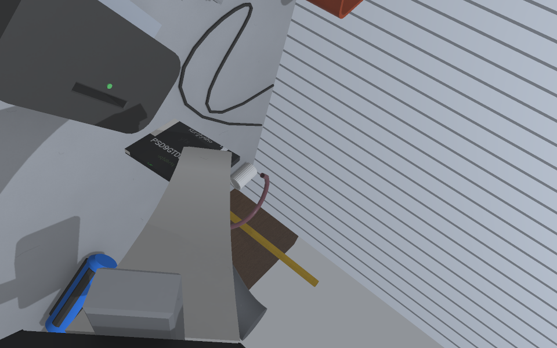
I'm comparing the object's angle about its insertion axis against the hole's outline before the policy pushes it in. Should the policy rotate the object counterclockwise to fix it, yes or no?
No.
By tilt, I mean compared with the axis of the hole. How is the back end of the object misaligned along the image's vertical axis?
Tilted up
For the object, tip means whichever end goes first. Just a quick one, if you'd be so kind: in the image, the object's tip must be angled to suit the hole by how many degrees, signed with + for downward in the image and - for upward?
-5°
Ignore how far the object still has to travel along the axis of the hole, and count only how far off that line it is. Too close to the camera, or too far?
Too far.
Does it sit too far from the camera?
Yes.
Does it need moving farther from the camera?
No.
